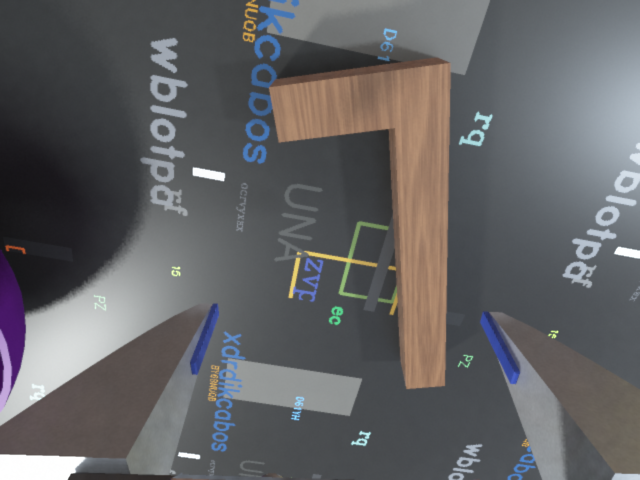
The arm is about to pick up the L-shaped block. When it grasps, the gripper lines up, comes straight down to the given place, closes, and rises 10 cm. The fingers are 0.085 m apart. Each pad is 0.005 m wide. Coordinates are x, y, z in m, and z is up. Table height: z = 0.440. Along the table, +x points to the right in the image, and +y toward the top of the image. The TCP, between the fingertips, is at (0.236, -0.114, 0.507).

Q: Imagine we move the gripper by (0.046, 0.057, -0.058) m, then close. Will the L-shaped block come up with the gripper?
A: No

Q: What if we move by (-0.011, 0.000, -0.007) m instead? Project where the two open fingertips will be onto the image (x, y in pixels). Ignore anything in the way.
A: (191, 295) and (441, 302)

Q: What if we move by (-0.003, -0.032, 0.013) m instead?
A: (212, 410) and (468, 417)

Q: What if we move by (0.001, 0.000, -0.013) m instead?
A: (229, 285) and (471, 292)

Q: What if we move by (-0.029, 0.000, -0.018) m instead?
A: (150, 277) and (384, 284)
